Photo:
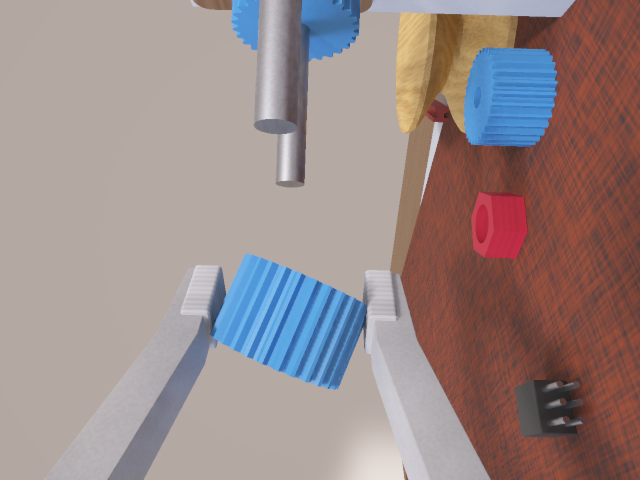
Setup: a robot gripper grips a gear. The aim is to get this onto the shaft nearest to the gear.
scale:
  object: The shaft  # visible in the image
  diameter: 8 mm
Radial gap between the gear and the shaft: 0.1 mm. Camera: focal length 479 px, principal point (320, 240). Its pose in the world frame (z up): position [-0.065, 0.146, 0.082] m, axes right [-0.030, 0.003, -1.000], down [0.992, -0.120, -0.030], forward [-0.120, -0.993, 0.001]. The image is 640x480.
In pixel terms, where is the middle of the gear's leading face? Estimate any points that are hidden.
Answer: (307, 281)
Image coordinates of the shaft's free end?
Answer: (290, 184)
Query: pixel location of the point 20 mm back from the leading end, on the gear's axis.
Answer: (277, 351)
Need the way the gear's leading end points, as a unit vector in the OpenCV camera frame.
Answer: [0.39, -0.91, 0.15]
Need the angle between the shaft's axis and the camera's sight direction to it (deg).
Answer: 77 deg
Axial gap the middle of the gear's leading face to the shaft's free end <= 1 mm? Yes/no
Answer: No
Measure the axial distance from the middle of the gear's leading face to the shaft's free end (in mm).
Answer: 27 mm
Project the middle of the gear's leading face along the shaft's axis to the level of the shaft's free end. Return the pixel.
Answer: (311, 184)
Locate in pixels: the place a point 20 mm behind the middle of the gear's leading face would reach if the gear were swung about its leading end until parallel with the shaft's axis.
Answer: (305, 357)
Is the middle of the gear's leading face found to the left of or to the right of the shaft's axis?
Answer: Right
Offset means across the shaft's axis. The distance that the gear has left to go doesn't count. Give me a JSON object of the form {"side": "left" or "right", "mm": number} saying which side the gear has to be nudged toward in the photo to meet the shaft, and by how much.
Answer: {"side": "left", "mm": 6}
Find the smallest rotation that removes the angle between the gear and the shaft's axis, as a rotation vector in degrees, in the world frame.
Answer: [0, 22, -2]
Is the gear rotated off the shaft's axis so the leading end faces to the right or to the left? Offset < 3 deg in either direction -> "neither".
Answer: Right
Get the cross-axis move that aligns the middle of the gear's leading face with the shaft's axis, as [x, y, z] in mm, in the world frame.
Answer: [0.0, -0.3, 5.8]
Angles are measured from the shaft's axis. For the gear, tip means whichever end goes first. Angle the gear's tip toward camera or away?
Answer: toward
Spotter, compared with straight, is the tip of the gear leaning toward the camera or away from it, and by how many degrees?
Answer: Away from the camera, 2°
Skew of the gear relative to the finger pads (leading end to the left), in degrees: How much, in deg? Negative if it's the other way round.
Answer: -22
